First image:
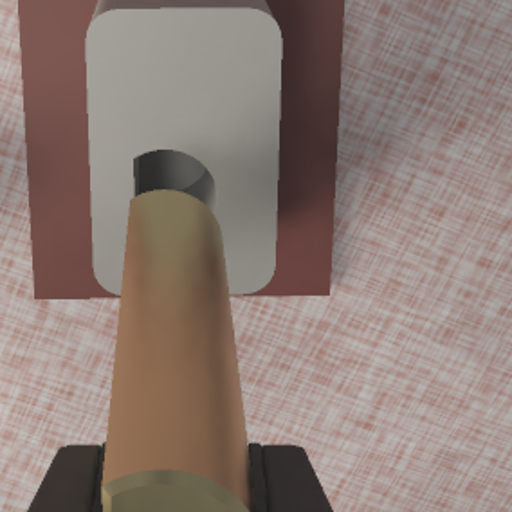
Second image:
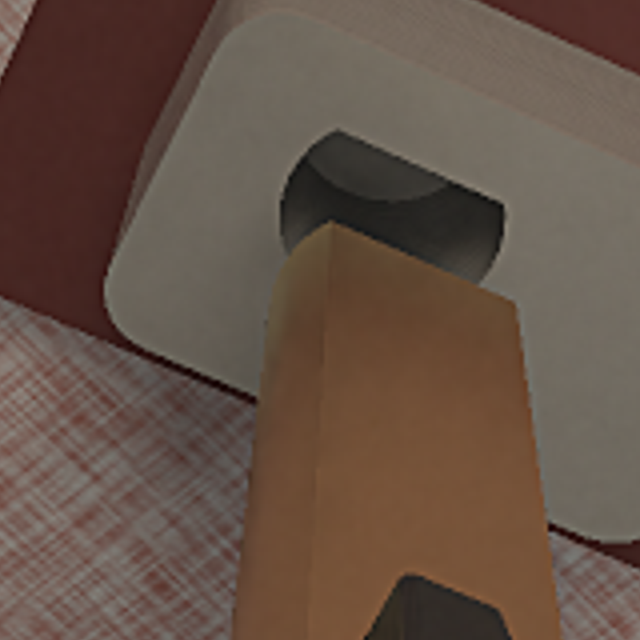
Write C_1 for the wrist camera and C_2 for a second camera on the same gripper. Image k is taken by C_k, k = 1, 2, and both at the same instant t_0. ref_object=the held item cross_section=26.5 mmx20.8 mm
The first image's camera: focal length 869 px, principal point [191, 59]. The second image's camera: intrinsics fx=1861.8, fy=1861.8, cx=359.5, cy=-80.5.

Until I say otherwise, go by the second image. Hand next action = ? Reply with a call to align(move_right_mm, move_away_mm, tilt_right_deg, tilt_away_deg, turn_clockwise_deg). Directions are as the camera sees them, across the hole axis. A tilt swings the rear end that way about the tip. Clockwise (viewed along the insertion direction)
align(0.0, 0.0, 0, 0, 0)
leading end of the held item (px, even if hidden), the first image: [164, 240]
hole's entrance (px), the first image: [164, 198]
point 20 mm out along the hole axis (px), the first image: [164, 236]
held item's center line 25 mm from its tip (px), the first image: [163, 300]
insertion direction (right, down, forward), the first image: [-0.03, -0.28, 0.96]
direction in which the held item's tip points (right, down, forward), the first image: [-0.03, -0.28, 0.96]
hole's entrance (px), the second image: [392, 220]
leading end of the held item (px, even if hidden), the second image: [392, 313]
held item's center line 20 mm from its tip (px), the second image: [393, 417]
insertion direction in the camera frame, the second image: [0.01, -0.30, 0.95]
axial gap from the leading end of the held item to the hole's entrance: 22.2 mm
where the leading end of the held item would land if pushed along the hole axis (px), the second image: [391, 220]
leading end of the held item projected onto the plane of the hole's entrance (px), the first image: [164, 198]
